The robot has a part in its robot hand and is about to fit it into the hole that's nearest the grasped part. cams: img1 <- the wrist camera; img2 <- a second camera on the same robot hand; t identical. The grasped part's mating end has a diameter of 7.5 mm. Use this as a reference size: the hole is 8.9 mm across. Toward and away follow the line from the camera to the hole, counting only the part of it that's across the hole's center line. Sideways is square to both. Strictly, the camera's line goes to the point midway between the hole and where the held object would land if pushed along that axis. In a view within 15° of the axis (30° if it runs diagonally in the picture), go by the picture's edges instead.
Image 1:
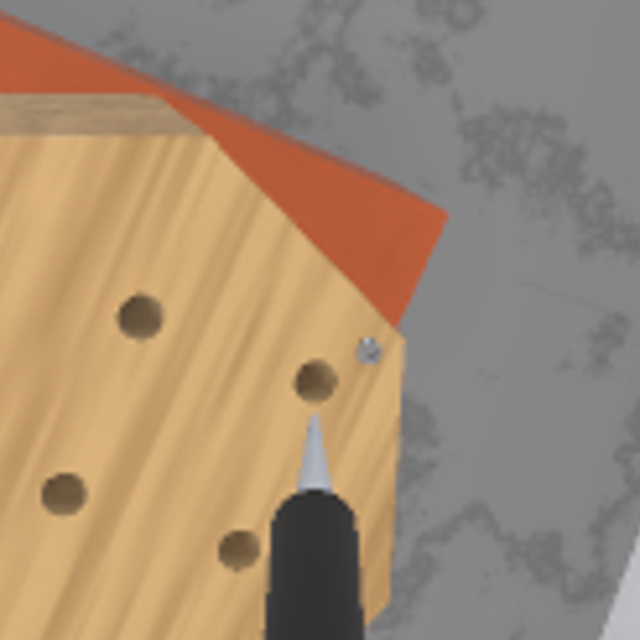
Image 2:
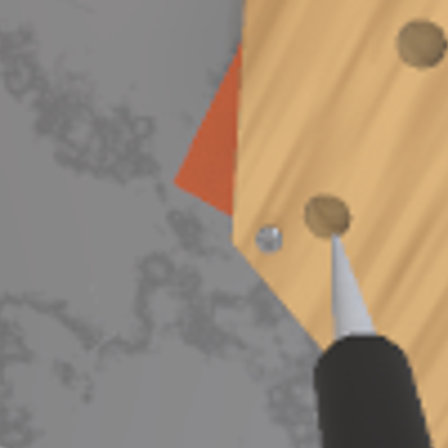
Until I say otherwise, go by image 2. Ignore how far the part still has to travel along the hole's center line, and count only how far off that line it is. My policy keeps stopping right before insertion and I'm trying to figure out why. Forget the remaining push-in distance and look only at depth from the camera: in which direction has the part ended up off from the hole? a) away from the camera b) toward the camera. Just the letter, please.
b

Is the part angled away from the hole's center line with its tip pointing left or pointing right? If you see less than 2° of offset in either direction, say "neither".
left

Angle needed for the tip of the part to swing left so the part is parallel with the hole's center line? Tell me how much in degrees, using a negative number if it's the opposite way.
-14

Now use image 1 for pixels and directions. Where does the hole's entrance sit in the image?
(315, 381)

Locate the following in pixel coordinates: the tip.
(314, 417)

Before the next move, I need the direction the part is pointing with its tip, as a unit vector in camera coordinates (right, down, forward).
[0.00, -0.25, 0.97]

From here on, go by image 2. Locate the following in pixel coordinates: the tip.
(335, 238)

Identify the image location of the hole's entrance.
(327, 217)

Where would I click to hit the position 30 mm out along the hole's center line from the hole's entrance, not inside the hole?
(289, 281)

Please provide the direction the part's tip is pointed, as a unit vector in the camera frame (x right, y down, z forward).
[0.01, -0.25, 0.97]

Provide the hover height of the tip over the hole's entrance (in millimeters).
14.3

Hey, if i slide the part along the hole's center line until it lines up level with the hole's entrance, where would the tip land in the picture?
(350, 209)

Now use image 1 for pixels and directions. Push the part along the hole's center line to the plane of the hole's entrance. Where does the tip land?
(294, 392)

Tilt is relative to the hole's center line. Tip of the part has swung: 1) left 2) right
2
